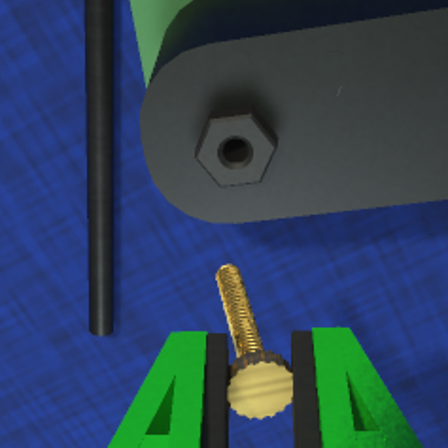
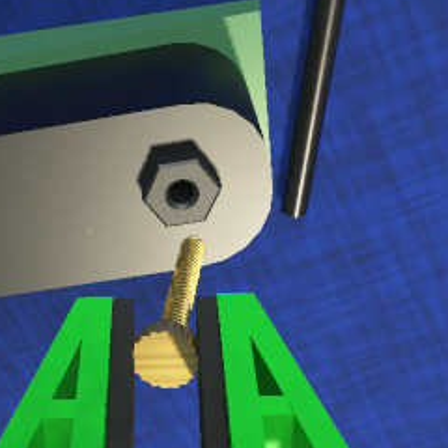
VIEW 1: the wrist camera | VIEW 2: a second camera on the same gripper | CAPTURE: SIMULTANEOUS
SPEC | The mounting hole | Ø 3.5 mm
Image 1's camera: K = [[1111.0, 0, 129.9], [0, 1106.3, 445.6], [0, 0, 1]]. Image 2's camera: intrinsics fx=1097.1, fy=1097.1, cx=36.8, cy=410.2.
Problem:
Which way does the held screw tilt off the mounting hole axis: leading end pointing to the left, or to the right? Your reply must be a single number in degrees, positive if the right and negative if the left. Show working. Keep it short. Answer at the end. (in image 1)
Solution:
Leading end at (228, 274)
20 mm back along its center line: (254, 368)
If it were straight, that would be at (216, 369)
The difference has a component of 38.2 px to the right
At about 9.56 px/mm, that's 38.2 / 9.56 = 4.0 mm
Its back end leans asin(4.0 / 20) = 12° that way, so its leading end points to the left
Answer: -12
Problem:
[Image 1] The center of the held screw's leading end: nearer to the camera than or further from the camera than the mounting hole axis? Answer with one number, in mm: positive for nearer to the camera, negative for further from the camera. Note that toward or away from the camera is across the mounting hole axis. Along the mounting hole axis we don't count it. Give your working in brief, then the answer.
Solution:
Image 1: leading end at (228, 274), mounting hole at (235, 152)
Image 2: leading end at (193, 246), mounting hole at (182, 194)
Let g be the gap along the axis, d the offset away from image 1's camera, and s the offset to the right in image 1
s ≈ 1.1 mm
In image 1 it looks 14.0 mm out along the axis: 0.4 g + 0.91 d - 0.01 s = 14.0
In image 2 it looks 6.2 mm out along the axis: 0.46 g - 0.85 d - 0.25 s = 6.2
Solving: g = 23.5 mm, d = 5.1 mm
Answer: -5.1
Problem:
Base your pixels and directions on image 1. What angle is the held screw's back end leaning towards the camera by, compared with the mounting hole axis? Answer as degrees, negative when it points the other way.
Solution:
1
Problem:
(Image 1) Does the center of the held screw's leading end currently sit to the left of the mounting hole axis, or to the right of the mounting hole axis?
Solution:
Right
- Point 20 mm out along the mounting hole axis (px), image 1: (225, 222)
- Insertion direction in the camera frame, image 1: [0.13, -0.62, 0.77]
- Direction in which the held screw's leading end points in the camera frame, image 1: [-0.07, -0.62, 0.78]
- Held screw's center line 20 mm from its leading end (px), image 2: (170, 338)
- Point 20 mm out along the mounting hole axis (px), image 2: (193, 267)
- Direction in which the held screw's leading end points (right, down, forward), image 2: [0.23, -0.61, 0.76]
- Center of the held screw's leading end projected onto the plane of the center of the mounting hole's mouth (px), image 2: (179, 161)
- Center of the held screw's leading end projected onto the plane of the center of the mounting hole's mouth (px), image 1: (239, 187)
